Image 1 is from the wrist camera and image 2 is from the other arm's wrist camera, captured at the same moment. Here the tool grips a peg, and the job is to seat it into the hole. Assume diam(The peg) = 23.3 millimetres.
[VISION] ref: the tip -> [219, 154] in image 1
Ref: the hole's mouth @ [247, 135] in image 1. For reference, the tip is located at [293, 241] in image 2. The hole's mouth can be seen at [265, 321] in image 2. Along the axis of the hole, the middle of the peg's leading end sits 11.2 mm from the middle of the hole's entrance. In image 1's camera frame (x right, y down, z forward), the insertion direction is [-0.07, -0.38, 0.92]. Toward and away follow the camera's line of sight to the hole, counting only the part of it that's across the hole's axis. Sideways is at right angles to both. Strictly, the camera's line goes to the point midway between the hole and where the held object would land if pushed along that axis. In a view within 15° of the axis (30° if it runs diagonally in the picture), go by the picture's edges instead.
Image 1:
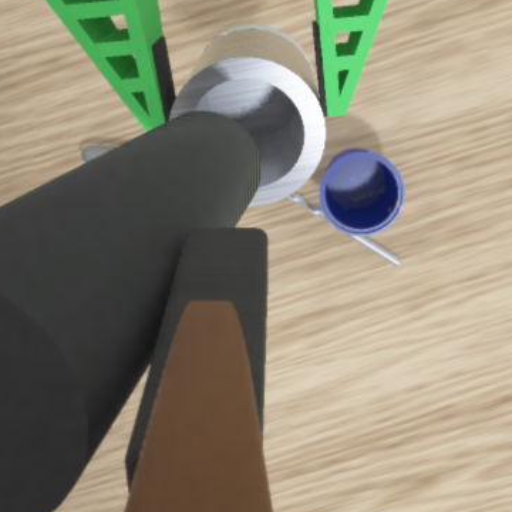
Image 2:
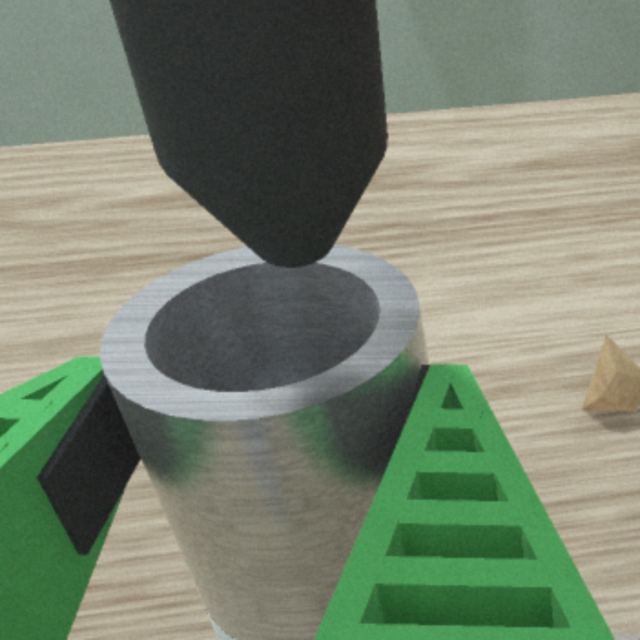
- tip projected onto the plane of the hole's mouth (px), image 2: [313, 321]
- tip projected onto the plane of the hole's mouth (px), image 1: [223, 138]
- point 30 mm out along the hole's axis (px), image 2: [197, 81]
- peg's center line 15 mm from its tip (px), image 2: [272, 129]
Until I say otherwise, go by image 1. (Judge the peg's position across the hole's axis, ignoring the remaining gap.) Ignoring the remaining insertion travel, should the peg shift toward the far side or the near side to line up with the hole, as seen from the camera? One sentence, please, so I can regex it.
It should shift toward the near side.
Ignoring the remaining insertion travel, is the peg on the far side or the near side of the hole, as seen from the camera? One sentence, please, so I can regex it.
It is on the far side.
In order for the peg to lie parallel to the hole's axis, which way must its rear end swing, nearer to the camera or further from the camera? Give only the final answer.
further
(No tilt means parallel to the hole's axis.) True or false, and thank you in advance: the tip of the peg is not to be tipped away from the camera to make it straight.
True
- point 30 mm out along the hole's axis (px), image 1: [240, 181]
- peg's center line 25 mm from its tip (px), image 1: [191, 180]
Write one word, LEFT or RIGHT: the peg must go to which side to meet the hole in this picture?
RIGHT
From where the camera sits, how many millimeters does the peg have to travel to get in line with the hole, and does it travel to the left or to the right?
5.5 mm, to the right
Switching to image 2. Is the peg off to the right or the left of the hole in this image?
The right
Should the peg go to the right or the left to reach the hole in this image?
The left
